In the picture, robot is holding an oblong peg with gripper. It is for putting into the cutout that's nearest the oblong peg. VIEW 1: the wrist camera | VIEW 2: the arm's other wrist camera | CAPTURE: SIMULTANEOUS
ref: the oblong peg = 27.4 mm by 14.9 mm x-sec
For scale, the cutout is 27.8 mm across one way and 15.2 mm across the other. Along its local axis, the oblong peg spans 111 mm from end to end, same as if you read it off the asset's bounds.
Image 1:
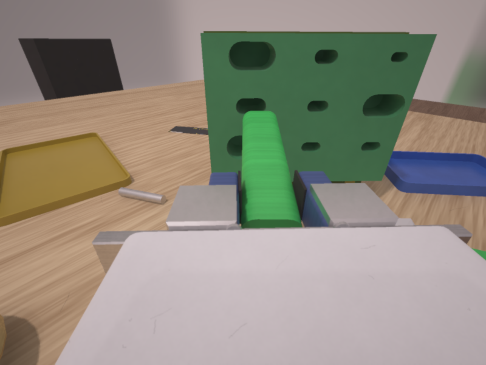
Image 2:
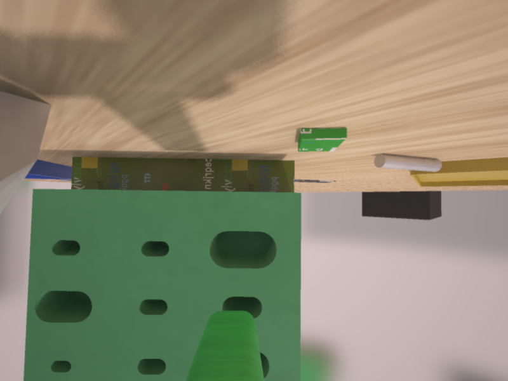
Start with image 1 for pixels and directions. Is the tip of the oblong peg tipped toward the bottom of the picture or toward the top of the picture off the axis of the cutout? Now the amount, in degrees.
Up, 9 degrees

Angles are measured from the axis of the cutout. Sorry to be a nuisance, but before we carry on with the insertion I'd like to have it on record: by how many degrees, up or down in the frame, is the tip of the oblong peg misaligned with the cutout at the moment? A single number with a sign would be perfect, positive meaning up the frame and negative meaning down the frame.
+9°

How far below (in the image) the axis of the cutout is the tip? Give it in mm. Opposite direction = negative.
+3

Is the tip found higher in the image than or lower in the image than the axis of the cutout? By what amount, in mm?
Lower, 3 mm

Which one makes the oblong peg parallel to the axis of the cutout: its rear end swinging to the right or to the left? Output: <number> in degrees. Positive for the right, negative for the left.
+2

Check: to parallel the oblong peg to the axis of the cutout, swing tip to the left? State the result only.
Yes
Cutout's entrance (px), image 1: (251, 106)
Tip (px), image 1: (259, 119)
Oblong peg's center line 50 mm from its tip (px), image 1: (263, 153)
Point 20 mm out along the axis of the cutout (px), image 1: (252, 112)
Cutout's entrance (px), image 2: (242, 307)
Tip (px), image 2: (231, 324)
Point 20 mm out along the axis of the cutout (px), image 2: (241, 322)
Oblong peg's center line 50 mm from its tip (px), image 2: (225, 373)
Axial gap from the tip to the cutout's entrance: 29 mm
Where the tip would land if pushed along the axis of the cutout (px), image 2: (234, 302)
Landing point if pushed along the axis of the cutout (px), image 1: (256, 110)

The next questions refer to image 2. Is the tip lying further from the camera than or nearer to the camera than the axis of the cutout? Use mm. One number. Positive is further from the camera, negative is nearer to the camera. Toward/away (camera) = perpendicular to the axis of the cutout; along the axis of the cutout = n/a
-3

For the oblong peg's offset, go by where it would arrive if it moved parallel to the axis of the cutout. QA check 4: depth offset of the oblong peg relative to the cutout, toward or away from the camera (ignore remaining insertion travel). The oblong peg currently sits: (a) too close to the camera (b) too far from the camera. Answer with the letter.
a
